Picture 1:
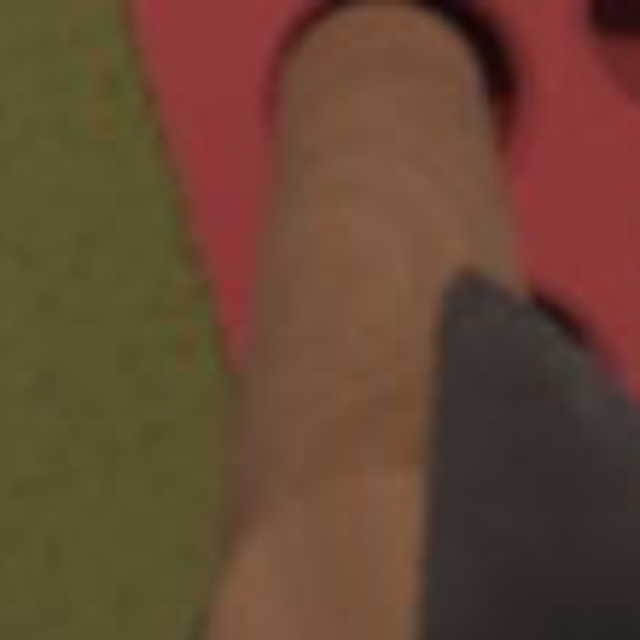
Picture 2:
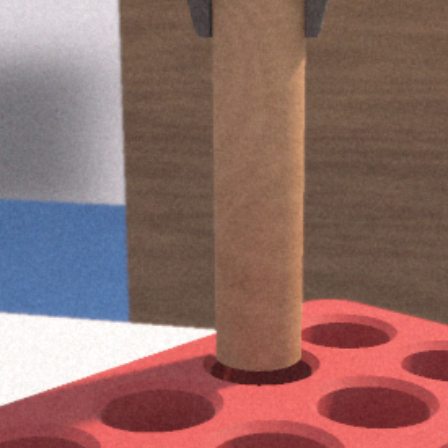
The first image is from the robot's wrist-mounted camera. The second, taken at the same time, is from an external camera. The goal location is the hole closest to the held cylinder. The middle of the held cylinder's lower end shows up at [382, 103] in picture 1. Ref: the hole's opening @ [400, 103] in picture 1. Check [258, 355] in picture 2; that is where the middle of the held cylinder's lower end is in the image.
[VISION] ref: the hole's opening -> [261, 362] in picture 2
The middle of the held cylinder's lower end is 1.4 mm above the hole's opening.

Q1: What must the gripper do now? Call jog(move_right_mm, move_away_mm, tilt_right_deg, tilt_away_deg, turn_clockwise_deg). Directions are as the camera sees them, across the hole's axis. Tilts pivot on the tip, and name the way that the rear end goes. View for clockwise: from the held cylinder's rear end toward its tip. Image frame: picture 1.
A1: jog(1.9, 0.4, 0, 0, 0)
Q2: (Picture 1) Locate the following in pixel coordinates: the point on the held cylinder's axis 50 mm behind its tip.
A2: [389, 295]
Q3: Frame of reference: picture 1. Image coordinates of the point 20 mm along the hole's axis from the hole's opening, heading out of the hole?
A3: [404, 166]
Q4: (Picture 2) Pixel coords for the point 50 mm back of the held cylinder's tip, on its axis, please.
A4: [258, 158]
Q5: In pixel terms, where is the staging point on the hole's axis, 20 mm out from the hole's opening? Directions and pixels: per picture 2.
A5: [261, 286]
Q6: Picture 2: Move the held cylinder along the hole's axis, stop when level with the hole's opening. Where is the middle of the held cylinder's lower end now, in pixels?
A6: [258, 360]
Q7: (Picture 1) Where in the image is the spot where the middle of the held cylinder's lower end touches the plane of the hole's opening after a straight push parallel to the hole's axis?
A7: [382, 99]
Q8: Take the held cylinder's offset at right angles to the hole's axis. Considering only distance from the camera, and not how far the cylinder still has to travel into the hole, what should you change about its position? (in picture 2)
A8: Move it closer to the camera
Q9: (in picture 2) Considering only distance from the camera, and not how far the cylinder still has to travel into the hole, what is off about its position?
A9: It is too far from the camera
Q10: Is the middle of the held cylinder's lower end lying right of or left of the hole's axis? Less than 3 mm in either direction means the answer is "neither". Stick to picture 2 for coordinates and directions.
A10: neither
